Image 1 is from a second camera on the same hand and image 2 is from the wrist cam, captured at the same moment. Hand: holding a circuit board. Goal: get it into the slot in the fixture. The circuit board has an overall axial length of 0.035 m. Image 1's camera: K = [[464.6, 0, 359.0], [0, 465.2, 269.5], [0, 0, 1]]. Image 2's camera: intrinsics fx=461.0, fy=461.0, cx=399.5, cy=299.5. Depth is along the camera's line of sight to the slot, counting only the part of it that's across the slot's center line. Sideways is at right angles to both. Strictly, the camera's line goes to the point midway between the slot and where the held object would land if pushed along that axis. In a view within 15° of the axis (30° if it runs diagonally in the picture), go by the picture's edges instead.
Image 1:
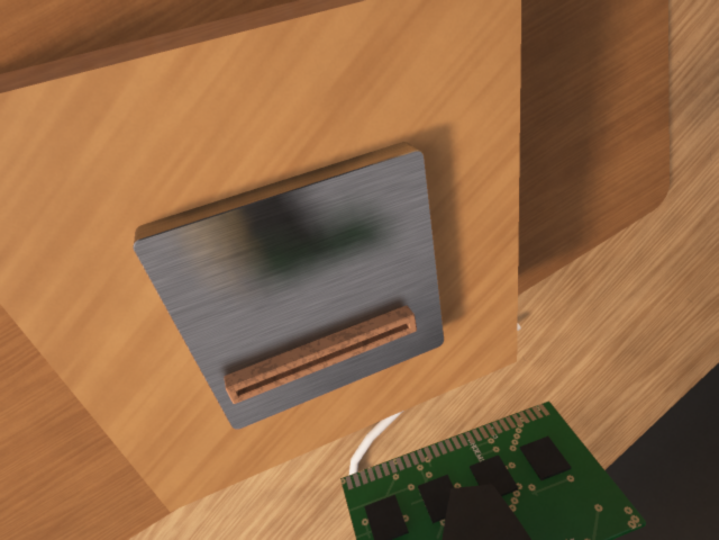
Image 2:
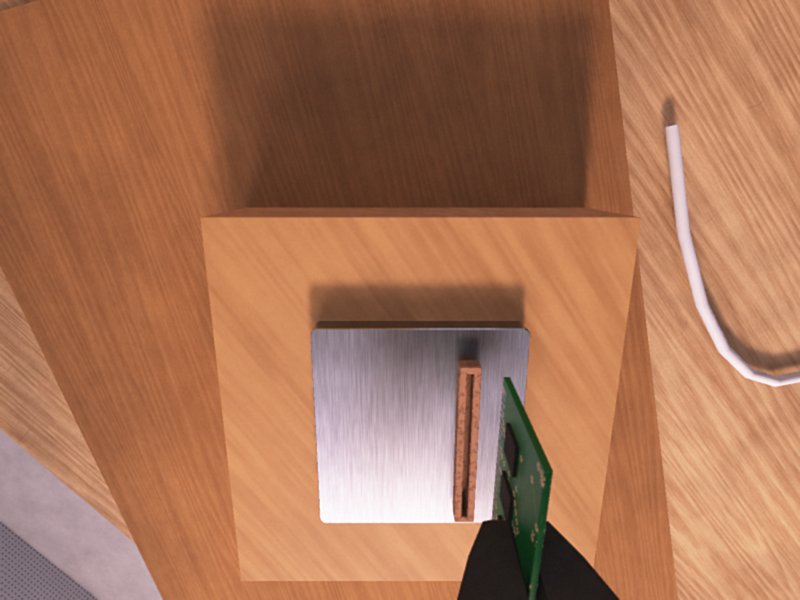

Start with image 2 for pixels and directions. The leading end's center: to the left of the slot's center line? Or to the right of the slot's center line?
Right
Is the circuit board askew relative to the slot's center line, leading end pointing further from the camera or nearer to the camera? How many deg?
Nearer, 4.2 deg
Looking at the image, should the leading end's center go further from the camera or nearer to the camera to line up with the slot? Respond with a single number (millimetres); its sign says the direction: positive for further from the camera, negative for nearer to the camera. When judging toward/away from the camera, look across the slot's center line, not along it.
+20.1
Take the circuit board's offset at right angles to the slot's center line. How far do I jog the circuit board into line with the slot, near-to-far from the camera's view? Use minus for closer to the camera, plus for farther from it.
+20.1 mm
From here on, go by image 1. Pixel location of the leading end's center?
(447, 439)
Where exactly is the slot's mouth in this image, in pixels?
(326, 358)
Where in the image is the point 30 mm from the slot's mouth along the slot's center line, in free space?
(355, 426)
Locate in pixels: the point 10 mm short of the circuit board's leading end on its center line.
(464, 472)
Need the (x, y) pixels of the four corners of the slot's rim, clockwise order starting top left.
(237, 391), (408, 323), (409, 328), (239, 396)
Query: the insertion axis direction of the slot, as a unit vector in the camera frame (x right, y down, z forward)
[-0.34, -0.49, 0.80]
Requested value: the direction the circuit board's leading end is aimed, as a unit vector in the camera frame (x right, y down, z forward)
[-0.27, -0.52, 0.81]
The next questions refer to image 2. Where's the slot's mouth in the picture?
(467, 448)
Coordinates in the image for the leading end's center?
(498, 474)
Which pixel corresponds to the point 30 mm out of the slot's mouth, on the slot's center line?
(480, 502)
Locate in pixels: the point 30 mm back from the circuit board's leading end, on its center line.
(526, 570)
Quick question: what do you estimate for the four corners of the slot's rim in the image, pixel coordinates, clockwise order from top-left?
(467, 374), (474, 374), (467, 516), (461, 516)
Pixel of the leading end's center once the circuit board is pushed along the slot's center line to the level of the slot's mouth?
(473, 398)
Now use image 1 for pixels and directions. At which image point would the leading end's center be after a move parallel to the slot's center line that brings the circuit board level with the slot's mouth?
(384, 338)
